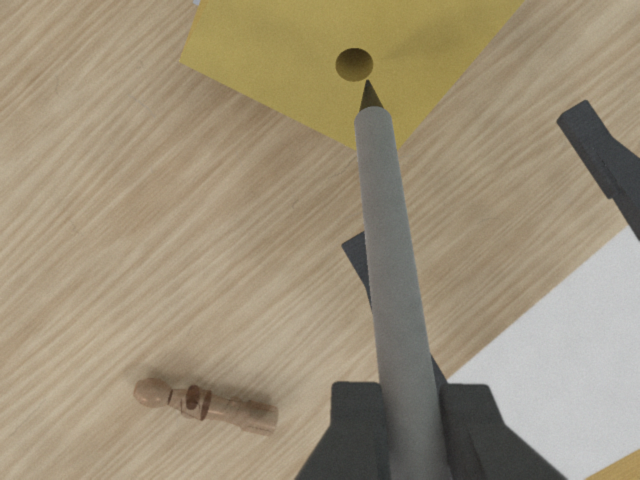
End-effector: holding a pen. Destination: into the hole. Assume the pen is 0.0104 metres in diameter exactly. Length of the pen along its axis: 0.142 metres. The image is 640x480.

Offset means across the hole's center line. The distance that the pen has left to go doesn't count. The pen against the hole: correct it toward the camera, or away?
toward the camera
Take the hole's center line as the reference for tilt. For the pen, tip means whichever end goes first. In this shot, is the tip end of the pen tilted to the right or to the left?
It's tilted to the left.
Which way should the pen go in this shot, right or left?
It should go left.
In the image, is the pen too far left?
No
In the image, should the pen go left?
Yes
